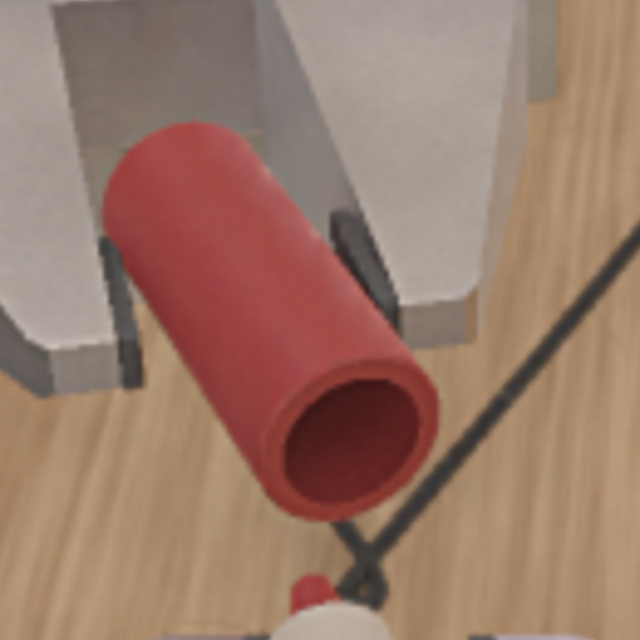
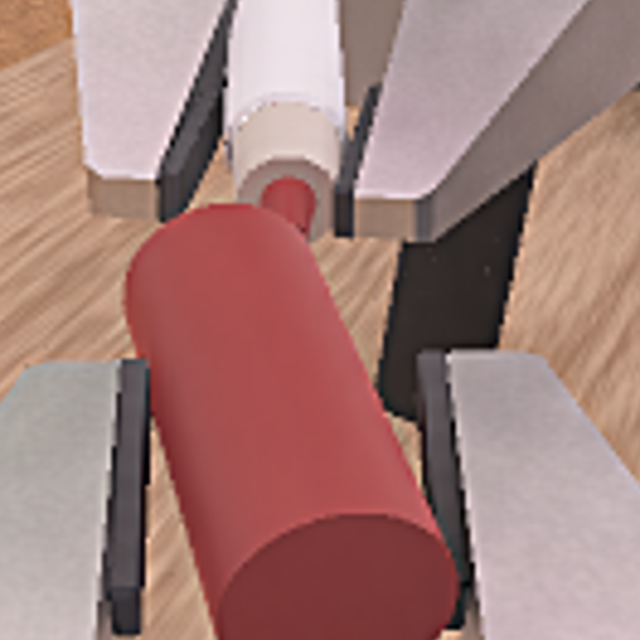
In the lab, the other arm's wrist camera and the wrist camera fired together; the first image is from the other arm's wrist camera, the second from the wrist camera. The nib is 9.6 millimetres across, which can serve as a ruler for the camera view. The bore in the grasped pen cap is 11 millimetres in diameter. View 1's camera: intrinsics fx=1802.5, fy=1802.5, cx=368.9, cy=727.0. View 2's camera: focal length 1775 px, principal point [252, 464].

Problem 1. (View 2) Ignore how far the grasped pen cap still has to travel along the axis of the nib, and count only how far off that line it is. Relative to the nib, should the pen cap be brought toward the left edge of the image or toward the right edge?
It should be brought toward the right edge.

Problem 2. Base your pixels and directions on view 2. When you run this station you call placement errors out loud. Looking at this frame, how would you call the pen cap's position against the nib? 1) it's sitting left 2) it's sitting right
1

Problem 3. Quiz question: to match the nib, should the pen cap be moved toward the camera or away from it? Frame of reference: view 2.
Away from it

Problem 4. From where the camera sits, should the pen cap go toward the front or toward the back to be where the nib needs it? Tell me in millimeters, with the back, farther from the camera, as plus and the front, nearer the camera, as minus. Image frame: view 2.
+2.6 mm

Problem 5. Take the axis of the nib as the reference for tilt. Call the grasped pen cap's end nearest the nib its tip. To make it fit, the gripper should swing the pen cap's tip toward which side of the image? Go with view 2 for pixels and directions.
Right

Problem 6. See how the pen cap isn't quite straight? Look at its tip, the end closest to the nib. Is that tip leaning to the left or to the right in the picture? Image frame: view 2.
Left
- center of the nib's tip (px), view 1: [310, 588]
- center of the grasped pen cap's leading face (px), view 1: [351, 442]
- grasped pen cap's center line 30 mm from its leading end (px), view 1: [208, 238]
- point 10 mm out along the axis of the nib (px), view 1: [285, 495]
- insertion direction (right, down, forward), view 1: [0.20, 0.73, -0.65]
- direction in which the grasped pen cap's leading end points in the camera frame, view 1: [0.41, 0.67, -0.62]
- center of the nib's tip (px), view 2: [289, 240]
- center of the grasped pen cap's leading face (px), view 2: [219, 287]
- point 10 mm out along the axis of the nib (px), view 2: [290, 306]
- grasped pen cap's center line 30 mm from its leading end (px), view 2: [314, 545]
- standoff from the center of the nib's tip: 11.6 mm
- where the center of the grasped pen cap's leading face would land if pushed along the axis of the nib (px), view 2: [222, 211]
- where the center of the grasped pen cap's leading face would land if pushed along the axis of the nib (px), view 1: [385, 548]

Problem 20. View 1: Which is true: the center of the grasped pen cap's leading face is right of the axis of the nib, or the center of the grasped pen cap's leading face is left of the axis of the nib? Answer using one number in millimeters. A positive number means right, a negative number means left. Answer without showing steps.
5.7

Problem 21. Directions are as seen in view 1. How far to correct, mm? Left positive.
5.7 mm
